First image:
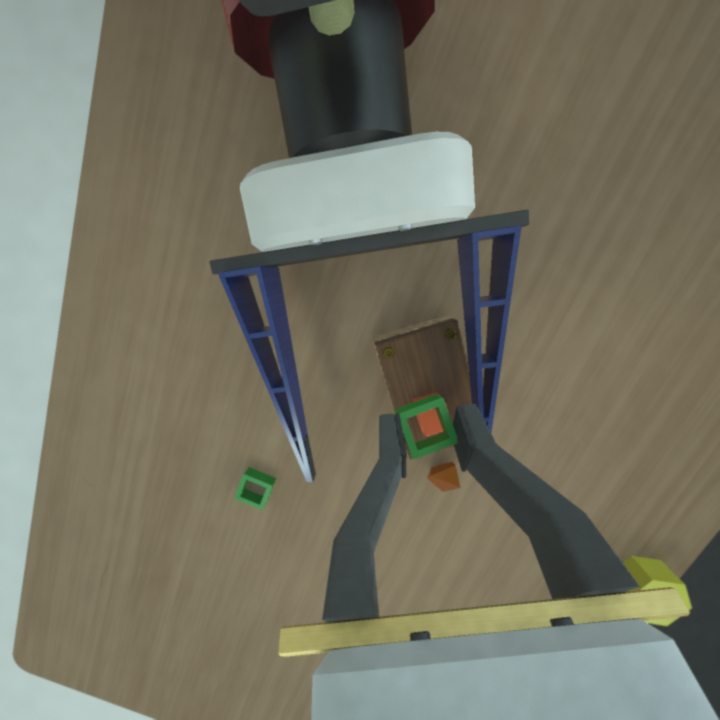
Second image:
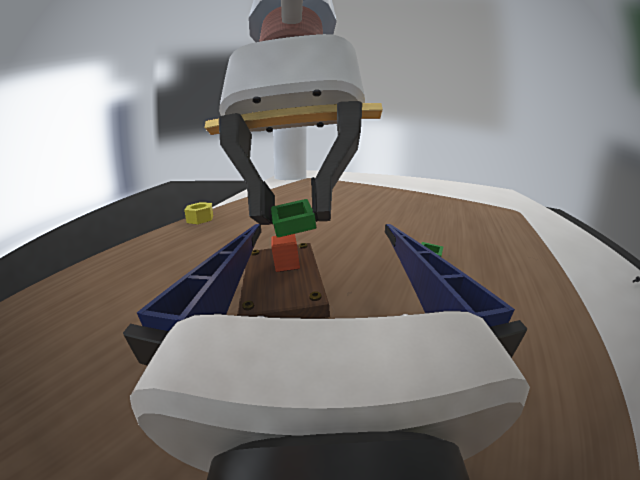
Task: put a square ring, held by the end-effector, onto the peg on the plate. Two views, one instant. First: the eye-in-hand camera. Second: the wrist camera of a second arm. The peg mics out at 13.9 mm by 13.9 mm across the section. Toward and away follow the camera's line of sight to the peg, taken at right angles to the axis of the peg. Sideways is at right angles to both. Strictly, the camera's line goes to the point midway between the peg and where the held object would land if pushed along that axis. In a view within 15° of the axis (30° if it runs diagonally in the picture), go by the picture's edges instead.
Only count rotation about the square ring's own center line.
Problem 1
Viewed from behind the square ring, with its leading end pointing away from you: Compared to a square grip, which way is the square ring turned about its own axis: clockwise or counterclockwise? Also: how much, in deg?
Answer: 13.4 deg counterclockwise
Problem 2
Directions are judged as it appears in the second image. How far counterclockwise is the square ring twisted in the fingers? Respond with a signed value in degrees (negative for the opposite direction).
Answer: 13.4
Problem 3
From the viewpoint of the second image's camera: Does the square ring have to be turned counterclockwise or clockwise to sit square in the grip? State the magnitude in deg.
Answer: 13.4 deg clockwise
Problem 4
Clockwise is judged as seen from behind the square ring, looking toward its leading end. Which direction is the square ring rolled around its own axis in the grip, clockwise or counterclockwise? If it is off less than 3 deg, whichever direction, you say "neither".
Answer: Counterclockwise
